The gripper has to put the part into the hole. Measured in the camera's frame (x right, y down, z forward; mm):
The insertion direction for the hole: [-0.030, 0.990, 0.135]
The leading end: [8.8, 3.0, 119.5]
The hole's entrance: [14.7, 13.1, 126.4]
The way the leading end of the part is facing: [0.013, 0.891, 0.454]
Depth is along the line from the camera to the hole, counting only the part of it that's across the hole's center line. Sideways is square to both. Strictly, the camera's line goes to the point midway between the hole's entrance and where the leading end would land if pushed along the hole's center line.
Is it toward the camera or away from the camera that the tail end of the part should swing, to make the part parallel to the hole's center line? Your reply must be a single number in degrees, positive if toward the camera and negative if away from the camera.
-19
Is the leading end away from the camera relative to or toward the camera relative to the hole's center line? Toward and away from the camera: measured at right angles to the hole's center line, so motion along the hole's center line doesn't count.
toward
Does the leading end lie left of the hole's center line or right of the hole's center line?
left
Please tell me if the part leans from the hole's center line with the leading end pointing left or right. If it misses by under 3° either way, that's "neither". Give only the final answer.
neither
